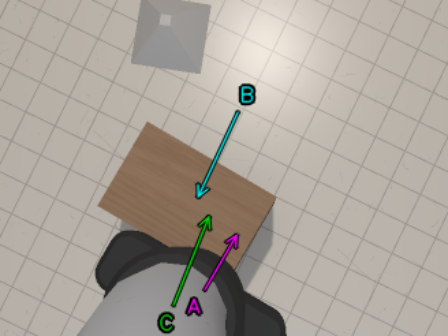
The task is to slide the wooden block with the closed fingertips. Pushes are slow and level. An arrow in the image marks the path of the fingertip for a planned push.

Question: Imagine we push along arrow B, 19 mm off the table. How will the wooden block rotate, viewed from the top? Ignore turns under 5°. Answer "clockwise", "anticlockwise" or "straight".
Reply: straight
